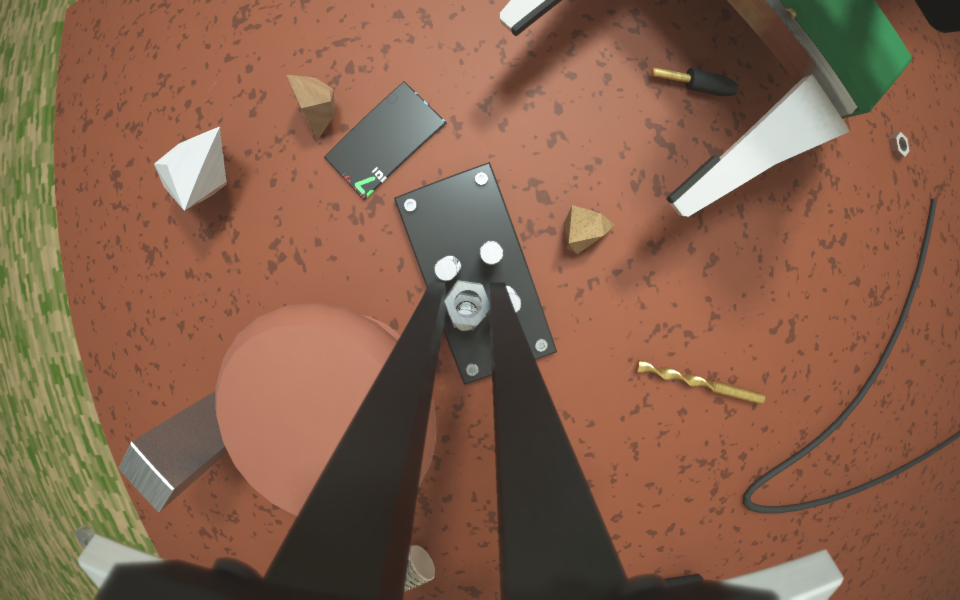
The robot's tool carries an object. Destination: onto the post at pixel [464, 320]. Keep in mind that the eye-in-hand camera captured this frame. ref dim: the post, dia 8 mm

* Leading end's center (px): (466, 301)
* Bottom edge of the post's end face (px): (464, 331)
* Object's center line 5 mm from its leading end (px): (467, 303)
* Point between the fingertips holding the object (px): (467, 294)
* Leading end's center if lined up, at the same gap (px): (463, 323)
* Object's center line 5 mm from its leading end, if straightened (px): (465, 303)
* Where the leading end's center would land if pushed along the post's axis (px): (467, 298)
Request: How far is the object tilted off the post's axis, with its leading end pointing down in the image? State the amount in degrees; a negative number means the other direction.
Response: 0
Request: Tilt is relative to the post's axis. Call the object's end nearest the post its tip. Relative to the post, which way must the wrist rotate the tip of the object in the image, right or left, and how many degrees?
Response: Right, 6 degrees
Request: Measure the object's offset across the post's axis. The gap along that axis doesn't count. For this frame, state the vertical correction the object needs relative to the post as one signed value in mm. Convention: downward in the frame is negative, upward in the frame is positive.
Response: -7.4 mm
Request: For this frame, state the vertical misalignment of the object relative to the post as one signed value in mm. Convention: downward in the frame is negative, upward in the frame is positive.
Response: +7.4 mm
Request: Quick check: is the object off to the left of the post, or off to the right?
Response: It's off to the right.
